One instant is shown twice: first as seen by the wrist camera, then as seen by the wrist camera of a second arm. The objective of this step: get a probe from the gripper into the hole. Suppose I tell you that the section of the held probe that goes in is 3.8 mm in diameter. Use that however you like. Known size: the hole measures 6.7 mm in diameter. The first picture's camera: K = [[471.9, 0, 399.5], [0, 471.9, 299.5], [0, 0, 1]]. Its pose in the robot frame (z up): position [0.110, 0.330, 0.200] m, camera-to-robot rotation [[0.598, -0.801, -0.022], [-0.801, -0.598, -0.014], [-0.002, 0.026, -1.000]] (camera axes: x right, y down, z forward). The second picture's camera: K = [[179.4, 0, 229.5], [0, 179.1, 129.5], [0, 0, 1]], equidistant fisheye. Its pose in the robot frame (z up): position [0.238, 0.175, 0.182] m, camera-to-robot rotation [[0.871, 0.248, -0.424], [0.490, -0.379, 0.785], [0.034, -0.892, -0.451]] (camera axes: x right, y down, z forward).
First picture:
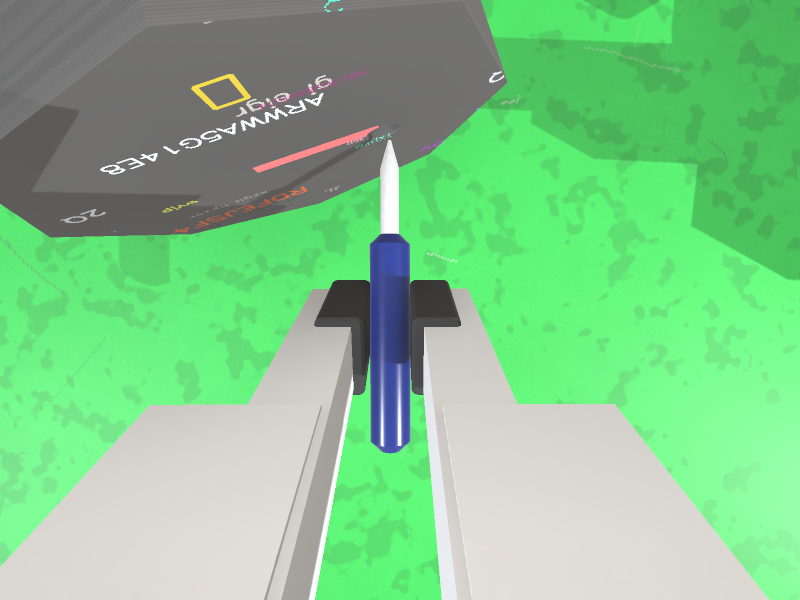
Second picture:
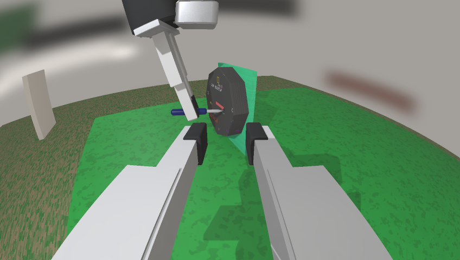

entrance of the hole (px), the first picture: (383, 132)
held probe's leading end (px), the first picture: (389, 140)
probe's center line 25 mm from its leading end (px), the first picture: (389, 264)
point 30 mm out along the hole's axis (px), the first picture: (429, 272)
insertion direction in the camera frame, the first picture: [-0.32, -0.95, -0.02]
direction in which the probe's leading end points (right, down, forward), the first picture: [0.00, -1.00, -0.03]
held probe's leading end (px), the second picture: (222, 110)
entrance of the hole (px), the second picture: (223, 111)
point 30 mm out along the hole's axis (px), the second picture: (200, 114)
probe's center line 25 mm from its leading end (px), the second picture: (201, 111)
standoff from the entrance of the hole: 2.2 mm
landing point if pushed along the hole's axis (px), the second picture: (224, 110)
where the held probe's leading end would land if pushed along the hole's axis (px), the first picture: (386, 129)
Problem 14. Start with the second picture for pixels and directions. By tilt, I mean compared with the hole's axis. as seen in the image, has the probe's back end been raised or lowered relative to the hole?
it's been raised.
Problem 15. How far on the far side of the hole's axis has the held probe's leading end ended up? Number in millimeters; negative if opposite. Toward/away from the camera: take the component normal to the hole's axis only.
-0.9
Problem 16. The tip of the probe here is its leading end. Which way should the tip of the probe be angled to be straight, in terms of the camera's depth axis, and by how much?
Away from the camera, 17°
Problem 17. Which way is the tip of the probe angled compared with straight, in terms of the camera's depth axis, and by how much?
Toward the camera, 17°
